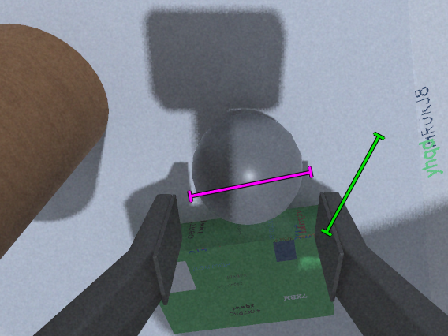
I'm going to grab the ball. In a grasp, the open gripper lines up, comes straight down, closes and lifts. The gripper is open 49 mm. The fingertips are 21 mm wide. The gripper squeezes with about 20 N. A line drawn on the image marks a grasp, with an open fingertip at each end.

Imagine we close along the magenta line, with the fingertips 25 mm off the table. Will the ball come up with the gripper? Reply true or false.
true
